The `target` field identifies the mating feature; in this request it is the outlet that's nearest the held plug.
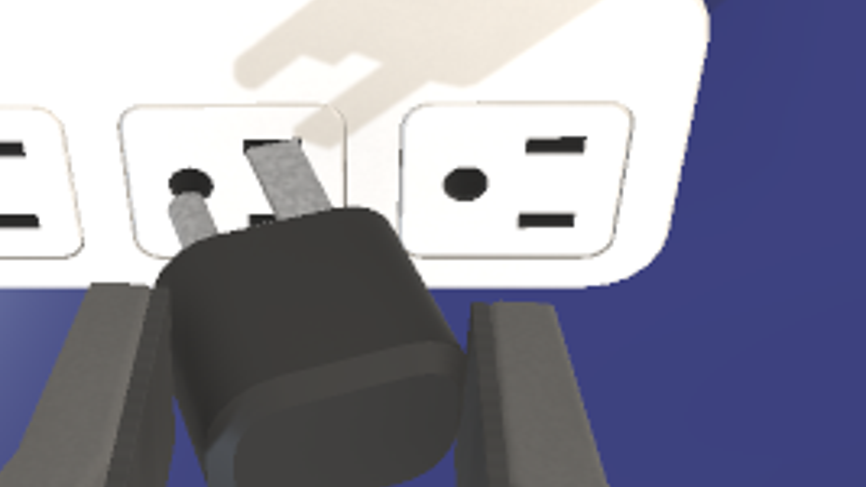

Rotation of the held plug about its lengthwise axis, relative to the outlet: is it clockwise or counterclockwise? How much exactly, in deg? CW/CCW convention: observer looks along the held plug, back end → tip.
2.1° clockwise
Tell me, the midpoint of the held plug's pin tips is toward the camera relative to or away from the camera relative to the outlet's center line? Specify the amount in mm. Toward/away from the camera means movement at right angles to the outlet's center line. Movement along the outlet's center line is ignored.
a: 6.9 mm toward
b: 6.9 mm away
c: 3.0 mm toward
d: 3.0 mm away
a
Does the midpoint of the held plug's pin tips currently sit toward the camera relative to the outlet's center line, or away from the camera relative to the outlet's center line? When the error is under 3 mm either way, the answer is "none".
Toward
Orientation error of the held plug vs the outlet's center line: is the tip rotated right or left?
Left
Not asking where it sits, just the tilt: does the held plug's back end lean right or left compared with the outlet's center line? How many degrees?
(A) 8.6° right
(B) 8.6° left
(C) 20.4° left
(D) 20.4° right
D
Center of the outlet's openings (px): (235, 185)
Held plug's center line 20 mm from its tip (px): (283, 307)
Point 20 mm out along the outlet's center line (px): (226, 292)
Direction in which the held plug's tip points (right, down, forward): [-0.32, -0.67, 0.68]
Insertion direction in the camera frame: [0.03, -0.69, 0.73]
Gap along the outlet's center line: 10.0 mm
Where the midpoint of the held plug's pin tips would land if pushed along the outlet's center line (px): (236, 144)
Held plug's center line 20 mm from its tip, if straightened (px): (220, 310)
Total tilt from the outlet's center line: 20.4°
